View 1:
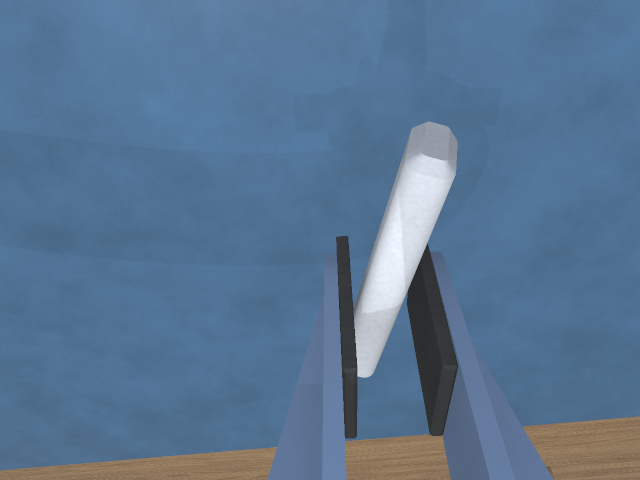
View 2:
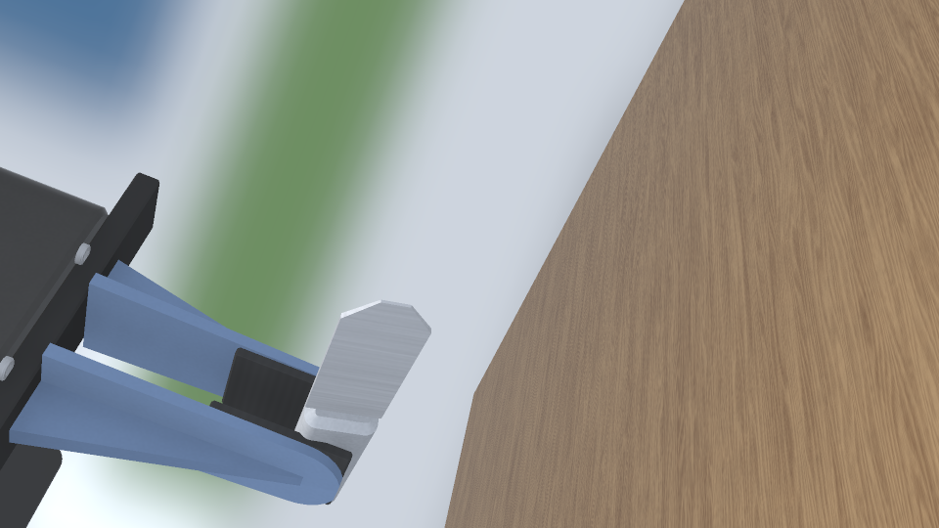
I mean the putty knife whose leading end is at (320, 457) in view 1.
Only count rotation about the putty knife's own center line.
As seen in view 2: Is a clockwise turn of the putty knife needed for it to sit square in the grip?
yes
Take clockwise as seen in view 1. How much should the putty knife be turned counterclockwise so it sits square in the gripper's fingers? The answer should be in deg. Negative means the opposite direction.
13.5
